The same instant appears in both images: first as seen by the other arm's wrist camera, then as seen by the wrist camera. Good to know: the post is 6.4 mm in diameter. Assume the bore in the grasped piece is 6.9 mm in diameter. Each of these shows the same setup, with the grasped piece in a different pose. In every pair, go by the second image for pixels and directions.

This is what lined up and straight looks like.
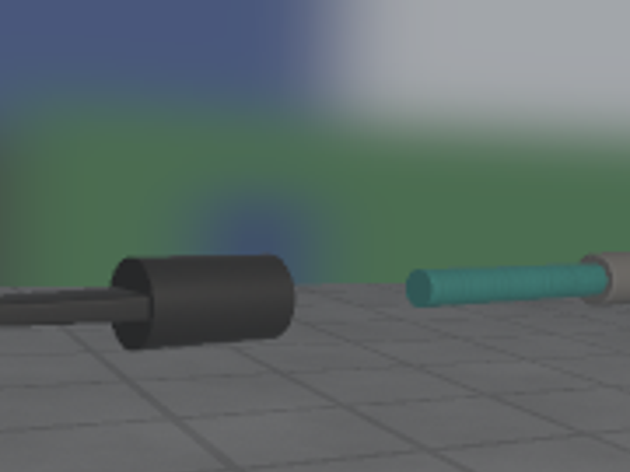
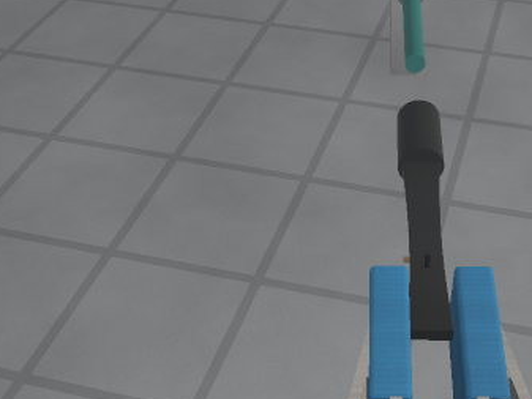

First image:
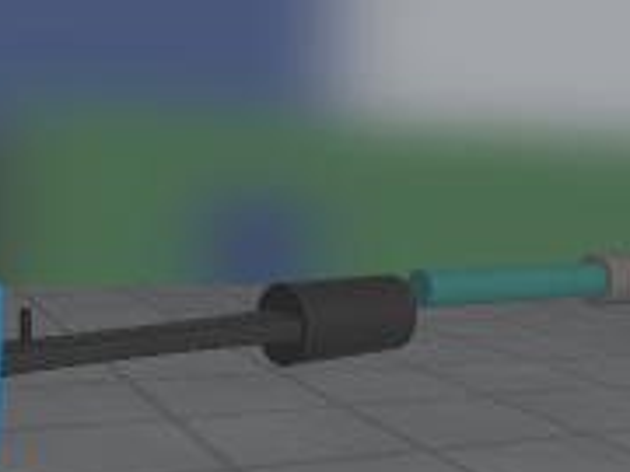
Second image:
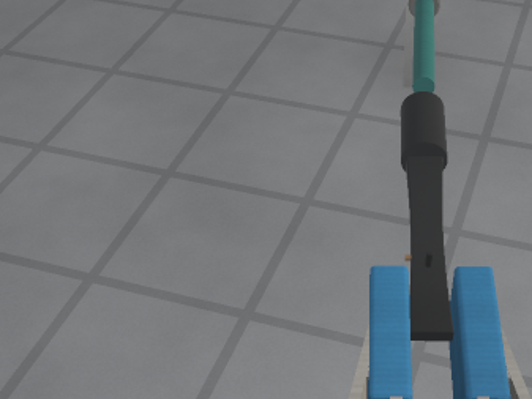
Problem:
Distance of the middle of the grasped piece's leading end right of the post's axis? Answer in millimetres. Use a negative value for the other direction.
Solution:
0
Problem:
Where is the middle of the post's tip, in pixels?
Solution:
[423, 87]
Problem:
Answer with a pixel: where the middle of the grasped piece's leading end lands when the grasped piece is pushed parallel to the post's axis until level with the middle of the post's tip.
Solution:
[422, 97]

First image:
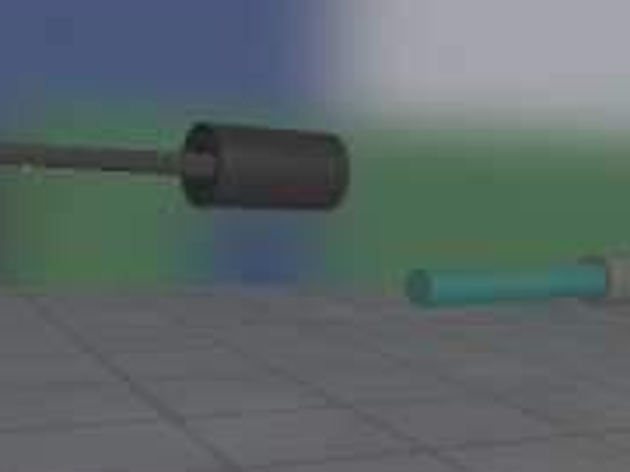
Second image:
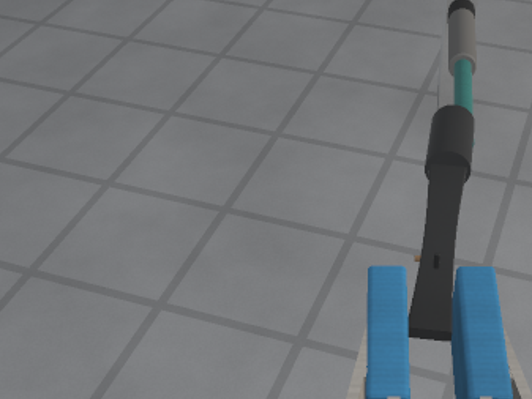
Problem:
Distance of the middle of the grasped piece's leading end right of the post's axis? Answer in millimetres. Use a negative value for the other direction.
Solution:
-3
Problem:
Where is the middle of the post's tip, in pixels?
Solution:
[464, 144]
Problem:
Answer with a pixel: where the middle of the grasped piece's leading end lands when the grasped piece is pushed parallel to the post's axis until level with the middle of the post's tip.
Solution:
[453, 92]
